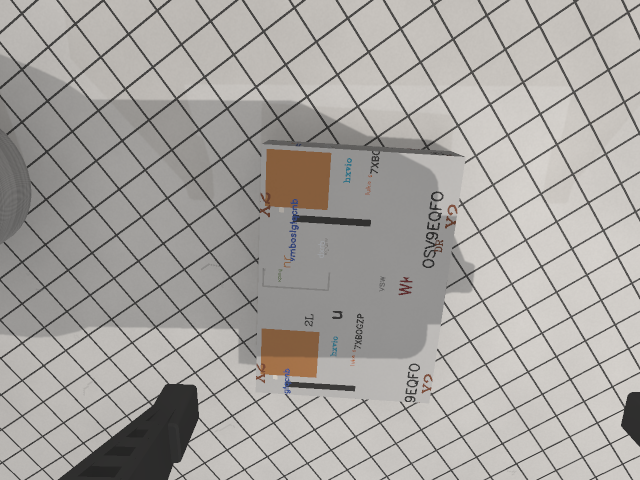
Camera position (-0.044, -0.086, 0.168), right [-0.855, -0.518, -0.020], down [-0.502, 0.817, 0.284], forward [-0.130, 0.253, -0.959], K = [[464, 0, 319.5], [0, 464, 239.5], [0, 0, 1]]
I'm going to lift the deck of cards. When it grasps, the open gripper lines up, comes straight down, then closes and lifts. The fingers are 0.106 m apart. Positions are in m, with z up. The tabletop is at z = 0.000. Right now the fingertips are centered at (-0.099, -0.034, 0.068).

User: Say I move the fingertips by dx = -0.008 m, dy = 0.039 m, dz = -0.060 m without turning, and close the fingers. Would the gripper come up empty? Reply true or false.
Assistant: true
